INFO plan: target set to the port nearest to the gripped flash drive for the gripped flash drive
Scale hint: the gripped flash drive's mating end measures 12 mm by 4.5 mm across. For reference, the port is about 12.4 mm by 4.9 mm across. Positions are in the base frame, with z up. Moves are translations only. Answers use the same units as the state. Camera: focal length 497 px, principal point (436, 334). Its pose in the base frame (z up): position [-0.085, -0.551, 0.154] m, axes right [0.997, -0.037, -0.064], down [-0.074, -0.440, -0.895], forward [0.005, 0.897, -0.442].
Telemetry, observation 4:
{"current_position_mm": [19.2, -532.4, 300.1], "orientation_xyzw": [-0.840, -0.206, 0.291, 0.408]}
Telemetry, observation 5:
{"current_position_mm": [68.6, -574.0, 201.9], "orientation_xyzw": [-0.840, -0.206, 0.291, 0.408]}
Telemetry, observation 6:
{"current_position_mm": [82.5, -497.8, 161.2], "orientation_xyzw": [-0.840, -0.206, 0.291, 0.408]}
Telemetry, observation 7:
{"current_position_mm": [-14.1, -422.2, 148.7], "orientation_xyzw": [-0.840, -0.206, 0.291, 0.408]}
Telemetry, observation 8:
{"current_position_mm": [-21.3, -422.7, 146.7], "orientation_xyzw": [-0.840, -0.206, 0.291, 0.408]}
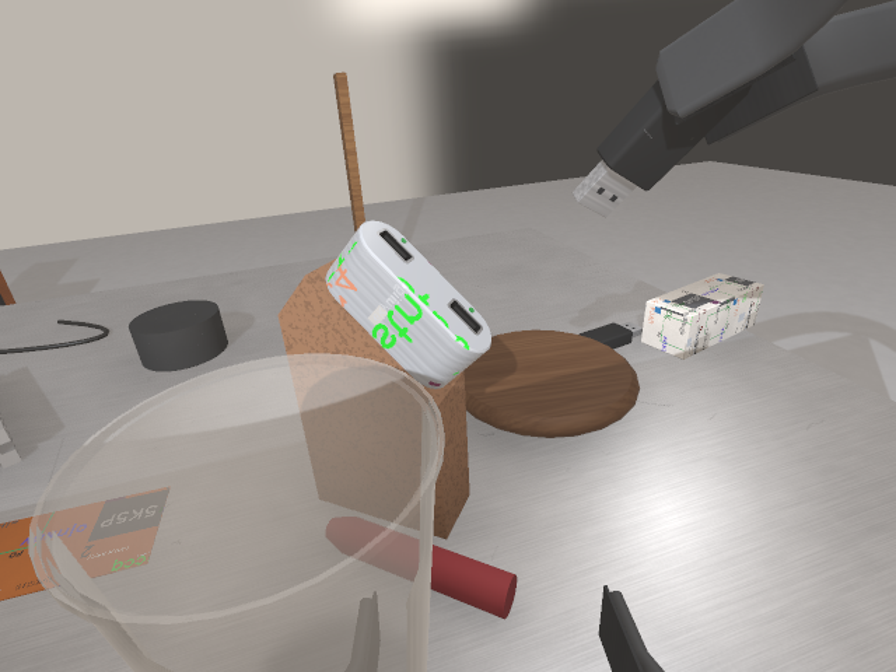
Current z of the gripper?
146.7
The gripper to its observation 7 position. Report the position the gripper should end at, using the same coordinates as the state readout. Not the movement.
[-14.1, -422.2, 148.7]
